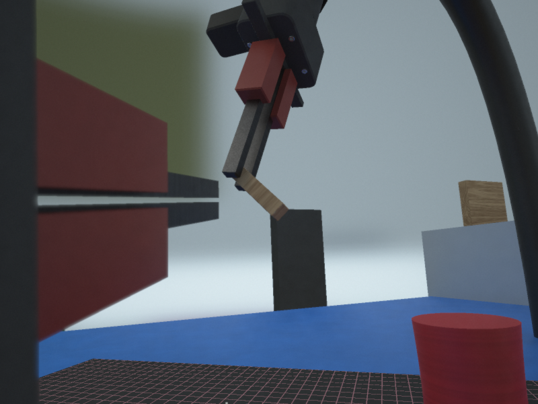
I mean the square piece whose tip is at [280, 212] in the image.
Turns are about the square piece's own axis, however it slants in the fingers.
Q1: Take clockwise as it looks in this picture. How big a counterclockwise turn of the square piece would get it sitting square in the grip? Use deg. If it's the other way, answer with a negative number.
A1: -4
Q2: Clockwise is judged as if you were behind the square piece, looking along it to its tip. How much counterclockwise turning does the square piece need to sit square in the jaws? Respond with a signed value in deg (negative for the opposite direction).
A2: 4
